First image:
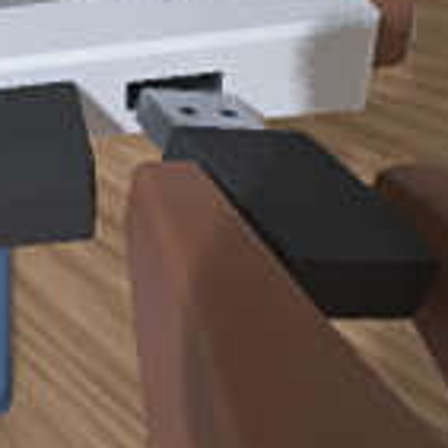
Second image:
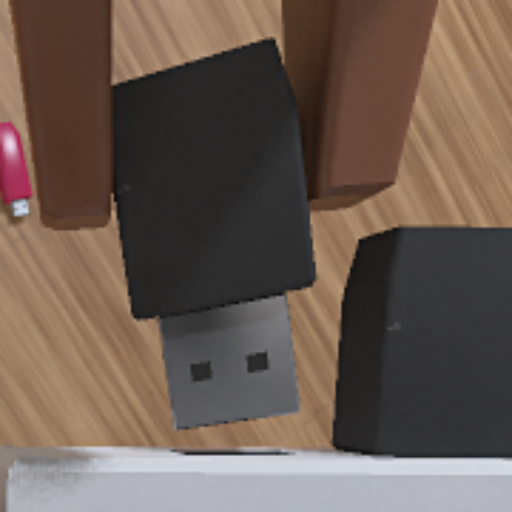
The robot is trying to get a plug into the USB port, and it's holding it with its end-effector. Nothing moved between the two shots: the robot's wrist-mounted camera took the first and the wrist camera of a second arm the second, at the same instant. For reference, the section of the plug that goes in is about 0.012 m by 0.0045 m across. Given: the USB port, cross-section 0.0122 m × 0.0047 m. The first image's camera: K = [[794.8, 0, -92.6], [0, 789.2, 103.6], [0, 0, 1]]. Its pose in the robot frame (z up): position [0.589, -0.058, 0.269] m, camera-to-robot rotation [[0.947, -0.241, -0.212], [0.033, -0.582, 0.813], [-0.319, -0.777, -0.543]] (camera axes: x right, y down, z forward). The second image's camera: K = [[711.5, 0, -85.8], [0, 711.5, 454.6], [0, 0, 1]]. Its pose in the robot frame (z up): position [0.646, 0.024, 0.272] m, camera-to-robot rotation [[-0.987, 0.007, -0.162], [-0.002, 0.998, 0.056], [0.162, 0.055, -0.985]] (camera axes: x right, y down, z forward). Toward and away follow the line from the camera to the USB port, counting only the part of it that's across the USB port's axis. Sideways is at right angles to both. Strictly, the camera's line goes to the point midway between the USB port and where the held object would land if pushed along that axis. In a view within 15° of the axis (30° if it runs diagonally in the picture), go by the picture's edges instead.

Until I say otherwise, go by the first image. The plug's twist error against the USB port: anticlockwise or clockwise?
The twist error is clockwise.

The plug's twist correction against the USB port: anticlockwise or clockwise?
The twist correction is anticlockwise.

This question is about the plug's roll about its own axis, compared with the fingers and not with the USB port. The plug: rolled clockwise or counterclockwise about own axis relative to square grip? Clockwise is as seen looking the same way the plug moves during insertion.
Clockwise

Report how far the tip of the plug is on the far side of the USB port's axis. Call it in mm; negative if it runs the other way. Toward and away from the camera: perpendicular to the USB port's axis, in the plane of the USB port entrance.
0

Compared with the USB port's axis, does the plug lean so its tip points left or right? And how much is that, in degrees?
12° left

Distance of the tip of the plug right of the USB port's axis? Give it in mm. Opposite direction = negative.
0
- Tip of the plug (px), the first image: (181, 106)
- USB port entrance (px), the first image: (173, 91)
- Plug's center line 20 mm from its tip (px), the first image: (267, 196)
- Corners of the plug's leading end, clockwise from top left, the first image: (142, 87), (229, 93), (218, 123), (132, 119)
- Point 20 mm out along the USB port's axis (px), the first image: (216, 188)
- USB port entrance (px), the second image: (232, 452)
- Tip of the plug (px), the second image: (233, 418)
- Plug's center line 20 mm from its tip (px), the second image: (207, 225)
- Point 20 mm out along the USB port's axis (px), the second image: (243, 258)
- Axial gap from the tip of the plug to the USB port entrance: 4 mm
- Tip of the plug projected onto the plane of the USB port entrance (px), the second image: (231, 452)
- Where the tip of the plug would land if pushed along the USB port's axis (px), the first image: (174, 91)
